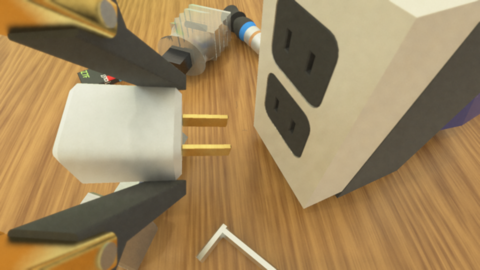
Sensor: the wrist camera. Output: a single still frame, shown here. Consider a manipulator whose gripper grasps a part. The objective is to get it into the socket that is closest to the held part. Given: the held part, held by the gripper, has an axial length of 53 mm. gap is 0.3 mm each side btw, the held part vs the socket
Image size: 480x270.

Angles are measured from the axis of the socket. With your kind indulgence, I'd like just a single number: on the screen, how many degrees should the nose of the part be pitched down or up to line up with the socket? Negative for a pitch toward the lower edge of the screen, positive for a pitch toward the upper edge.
+19°

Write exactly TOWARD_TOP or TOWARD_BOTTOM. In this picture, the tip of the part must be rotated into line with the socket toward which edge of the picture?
TOWARD_TOP
